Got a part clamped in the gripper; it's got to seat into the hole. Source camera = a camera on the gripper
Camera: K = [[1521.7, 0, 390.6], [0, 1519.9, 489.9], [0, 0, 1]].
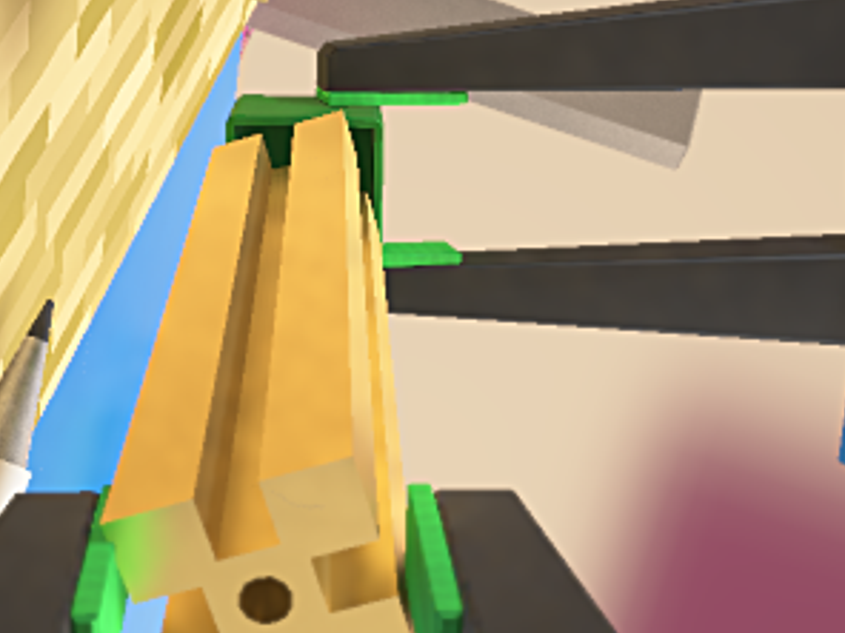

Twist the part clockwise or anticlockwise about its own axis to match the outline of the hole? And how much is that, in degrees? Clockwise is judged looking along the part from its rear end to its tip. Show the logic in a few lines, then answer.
Across its tip, its midline runs from (234, 210) to (361, 174)
Matched to the hole, that would run from (231, 191) to (364, 194)
So it's rolled about 17° anticlockwise
So: 17° clockwise
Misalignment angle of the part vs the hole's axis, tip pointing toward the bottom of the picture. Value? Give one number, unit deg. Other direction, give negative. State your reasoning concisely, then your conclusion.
Tip at (297, 192)
50 mm back along its center line: (289, 300)
If it were straight, that would be at (286, 274)
The difference has a component of 25.9 px toward the bottom of the picture
At about 8.09 px/mm, that's 25.9 / 8.09 = 3.2 mm
Its rear end leans asin(3.2 / 50) = 4° that way, so its tip points toward the top of the picture
So: -4
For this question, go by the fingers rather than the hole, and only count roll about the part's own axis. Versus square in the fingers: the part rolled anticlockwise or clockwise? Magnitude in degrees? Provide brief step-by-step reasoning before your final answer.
Across its tip, its midline runs from (234, 210) to (361, 174)
Square in the fingers, that would run from (231, 191) to (364, 194)
So it's rolled about 17° anticlockwise
So: 17° anticlockwise
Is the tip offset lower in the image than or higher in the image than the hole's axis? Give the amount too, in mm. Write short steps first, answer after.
Tip at (297, 192), hole at (304, 196)
Gap along the axis ≈ 8.3 mm
Pushed straight in, it lands at (299, 182)
Its miss has a component of 14.1 px toward the top of the picture
Scale that way ≈ 6.41 px/mm
Offset = 14.1 / 6.41 = 2.2 mm
So: 2.2 mm higher
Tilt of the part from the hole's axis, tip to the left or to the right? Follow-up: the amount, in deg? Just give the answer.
0°
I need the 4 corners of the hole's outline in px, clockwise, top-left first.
(234, 124), (374, 127), (371, 265), (236, 262)
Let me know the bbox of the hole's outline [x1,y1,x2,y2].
[234, 124, 374, 265]
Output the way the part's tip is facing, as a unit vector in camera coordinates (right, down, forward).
[-0.03, -0.44, 0.90]
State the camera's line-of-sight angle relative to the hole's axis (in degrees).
11
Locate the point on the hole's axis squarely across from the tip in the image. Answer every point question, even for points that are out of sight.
(303, 207)
